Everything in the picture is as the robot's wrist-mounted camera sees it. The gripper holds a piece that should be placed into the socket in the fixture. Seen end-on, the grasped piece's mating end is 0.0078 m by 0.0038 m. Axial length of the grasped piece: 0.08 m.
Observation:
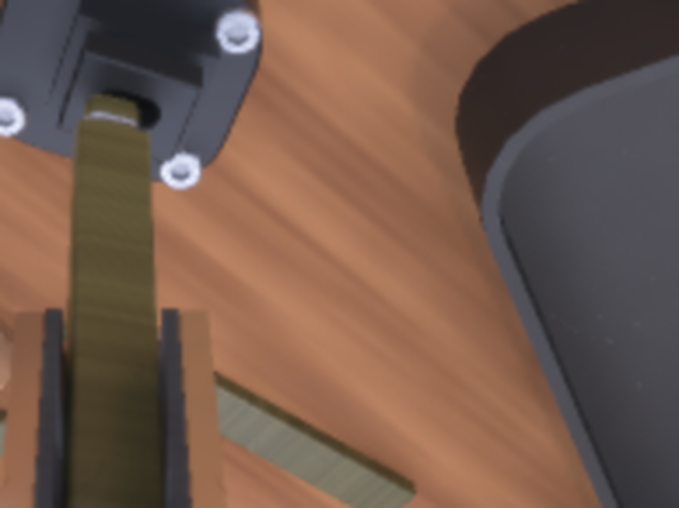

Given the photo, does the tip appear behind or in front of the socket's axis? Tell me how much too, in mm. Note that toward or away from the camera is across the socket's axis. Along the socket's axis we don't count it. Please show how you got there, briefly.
Tip at (111, 106), socket at (128, 109)
Gap along the axis ≈ 0.8 mm
Pushed straight in, it lands at (111, 103)
Its miss has a component of 3.9 px toward the viewer
Scale that way ≈ 6.01 px/mm
Offset = 3.9 / 6.01 = 0.6 mm
=> In front, 0.6 mm
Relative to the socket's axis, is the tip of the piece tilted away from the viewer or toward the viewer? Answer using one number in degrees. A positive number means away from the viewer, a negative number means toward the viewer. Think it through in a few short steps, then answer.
Tip at (111, 106)
50 mm back along its center line: (112, 413)
If it were straight, that would be at (75, 340)
The difference has a component of 77.5 px away from the viewer
At about 6.67 px/mm, that's 77.5 / 6.67 = 11.6 mm
Its back end leans asin(11.6 / 50) = 13° that way, so its tip points toward the viewer
=> -13
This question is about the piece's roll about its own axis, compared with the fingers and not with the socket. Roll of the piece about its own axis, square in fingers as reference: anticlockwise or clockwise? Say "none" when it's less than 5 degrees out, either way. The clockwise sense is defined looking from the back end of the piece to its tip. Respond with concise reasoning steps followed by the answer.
Across its tip, its midline runs from (85, 100) to (136, 112)
Square in the fingers, that would run from (84, 106) to (138, 106)
So it's rolled about 18° clockwise
=> Clockwise
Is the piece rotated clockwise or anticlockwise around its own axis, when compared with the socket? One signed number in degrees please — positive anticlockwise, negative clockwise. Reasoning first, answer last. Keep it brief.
Across its tip, its midline runs from (85, 100) to (136, 112)
Matched to the socket, that would run from (85, 101) to (137, 112)
So it's rolled about 1° clockwise
=> -1
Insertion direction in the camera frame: [0.08, -0.53, 0.84]
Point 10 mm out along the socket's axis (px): (123, 146)
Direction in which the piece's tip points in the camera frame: [0.00, -0.72, 0.69]
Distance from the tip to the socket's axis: 2.5 mm
